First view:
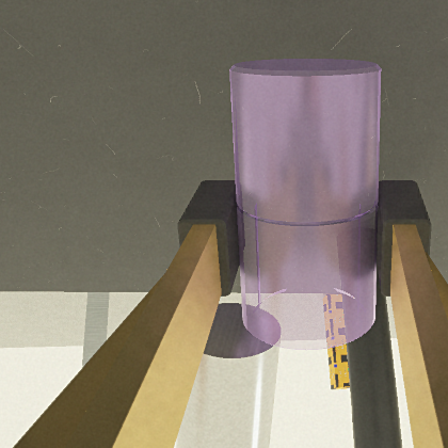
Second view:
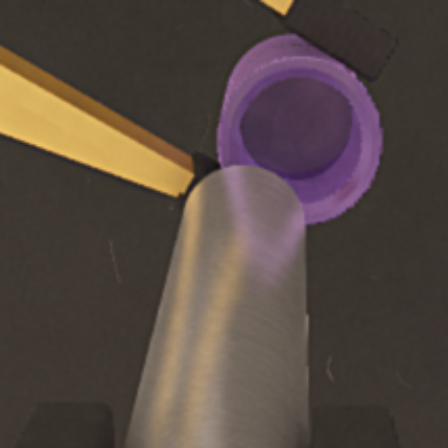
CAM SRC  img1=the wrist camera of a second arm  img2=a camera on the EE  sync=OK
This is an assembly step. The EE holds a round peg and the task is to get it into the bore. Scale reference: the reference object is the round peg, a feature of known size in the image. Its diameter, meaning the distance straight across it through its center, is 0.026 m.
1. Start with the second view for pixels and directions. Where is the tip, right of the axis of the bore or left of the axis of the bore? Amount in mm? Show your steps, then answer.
Tip at x=243, y=225, bore at x=300, y=143
Gap along the axis ≈ 3.1 mm
Pushed straight in, it lands at x=244, y=222
Its miss has a component of 56.6 px left
Scale that way ≈ 4.7 px/mm
Offset = 56.6 / 4.7 = 12.0 mm
Answer: Left, 12.0 mm
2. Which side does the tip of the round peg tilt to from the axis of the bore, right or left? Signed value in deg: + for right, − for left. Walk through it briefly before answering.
Tip at x=243, y=225
50 mm back along its center line: x=232, y=323
If it were straight, that would be at x=240, y=290
The difference has a component of 8.7 px left
At about 5.76 px/mm, that's 8.7 / 5.76 = 1.5 mm
Its tail end leans asin(1.5 / 50) = 2° that way, so its tip points right
Answer: 2
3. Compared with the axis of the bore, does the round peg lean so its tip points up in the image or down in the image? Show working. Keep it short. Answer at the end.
Tip at x=243, y=225
50 mm back along its center line: x=232, y=323
If it were straight, that would be at x=240, y=290
The difference has a component of 34.1 px down in the image
At about 5.57 px/mm, that's 34.1 / 5.57 = 6.1 mm
Its tail end leans asin(6.1 / 50) = 7° that way, so its tip points up in the image
Answer: Up
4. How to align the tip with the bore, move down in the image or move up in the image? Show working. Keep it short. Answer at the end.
Tip at x=243, y=225, bore at x=300, y=143
Gap along the axis ≈ 3.1 mm
Pushed straight in, it lands at x=244, y=222
Its miss has a component of 78.2 px down in the image
Scale that way ≈ 4.74 px/mm
Offset = 78.2 / 4.74 = 16.5 mm
Answer: Up
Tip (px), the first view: x=231, y=328
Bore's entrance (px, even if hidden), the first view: x=309, y=314
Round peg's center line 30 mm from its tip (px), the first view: x=225, y=420
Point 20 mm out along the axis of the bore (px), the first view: x=310, y=379
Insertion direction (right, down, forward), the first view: [0.00, -0.96, -0.29]
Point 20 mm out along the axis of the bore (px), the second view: x=303, y=160
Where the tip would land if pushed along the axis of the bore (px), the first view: x=231, y=317
